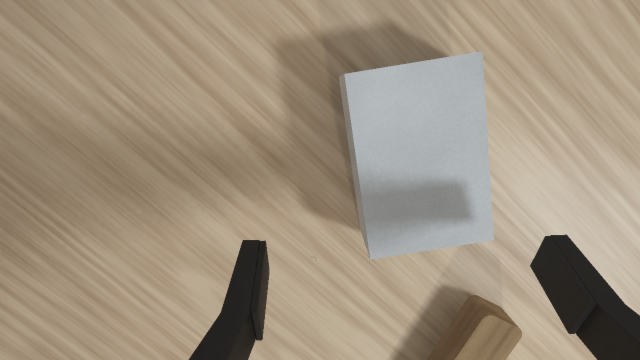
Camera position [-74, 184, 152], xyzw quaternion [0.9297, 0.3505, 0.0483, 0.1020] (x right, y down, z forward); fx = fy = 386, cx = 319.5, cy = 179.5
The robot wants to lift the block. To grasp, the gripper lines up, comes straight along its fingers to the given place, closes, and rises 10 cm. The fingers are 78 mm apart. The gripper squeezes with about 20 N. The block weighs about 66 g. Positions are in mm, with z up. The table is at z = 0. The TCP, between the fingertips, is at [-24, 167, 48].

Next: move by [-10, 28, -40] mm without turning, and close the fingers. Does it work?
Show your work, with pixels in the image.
Open fingertips: [307, 140] and [515, 137]
Their height above the table: 8 mm
Way in: clear.
The fingers overlap it by 23 mm from their tips.
Width at the pads: 46 mm
Once gripped, the pads press on it about 5° from head-on.
Weight: about 66 g
Center of mass: [412, 154]
The pads can hold that.
Answer: Yes.

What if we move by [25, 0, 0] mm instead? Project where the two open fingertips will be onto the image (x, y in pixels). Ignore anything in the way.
[331, 305] and [590, 300]

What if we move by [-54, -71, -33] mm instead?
[46, 263] and [253, 260]
